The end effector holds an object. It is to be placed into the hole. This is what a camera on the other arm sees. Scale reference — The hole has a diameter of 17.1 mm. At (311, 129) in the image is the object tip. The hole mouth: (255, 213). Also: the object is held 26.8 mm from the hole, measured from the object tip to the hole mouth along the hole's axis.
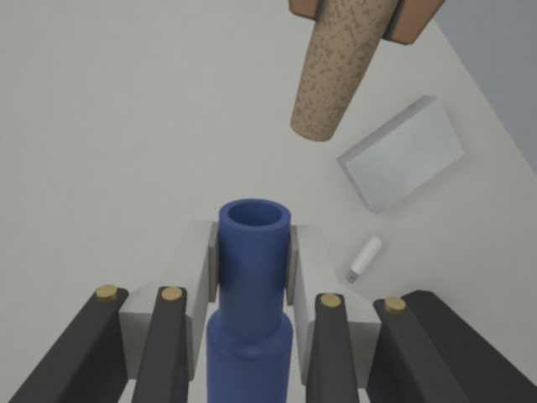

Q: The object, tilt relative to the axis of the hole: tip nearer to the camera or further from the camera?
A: further

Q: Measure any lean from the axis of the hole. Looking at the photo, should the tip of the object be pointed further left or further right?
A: It should be pointed further right.

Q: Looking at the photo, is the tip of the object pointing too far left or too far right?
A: It's pointing too far left.

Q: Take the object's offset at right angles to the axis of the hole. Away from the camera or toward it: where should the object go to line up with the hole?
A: Toward it

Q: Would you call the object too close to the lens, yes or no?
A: No
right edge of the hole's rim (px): (282, 215)
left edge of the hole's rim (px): (228, 211)
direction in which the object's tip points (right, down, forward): [-0.23, 0.74, 0.64]
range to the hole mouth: 12.6 cm
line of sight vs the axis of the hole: 64 degrees
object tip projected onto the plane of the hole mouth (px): (303, 210)
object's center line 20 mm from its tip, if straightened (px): (318, 57)
